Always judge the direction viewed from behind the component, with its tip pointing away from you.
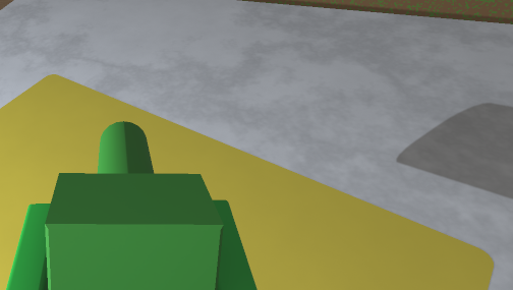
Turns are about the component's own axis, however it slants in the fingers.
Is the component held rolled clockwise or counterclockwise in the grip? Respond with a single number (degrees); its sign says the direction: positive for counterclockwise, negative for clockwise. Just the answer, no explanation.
-2
